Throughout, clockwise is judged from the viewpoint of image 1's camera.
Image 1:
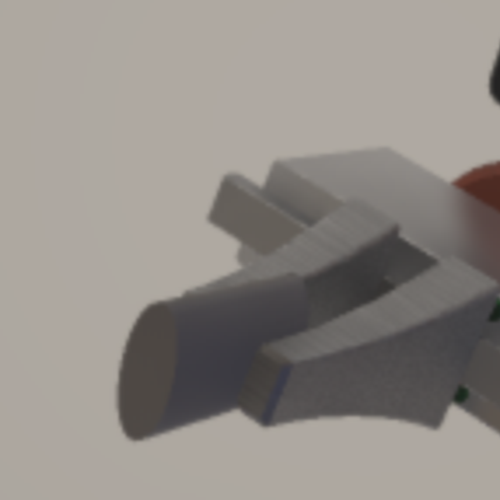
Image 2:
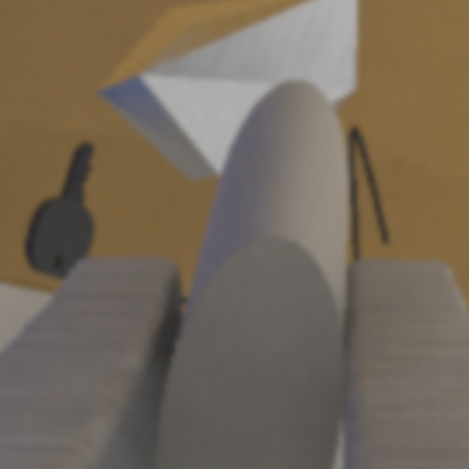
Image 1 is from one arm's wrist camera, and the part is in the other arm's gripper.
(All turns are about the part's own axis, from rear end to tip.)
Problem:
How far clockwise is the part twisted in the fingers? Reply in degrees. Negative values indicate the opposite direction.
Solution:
-9
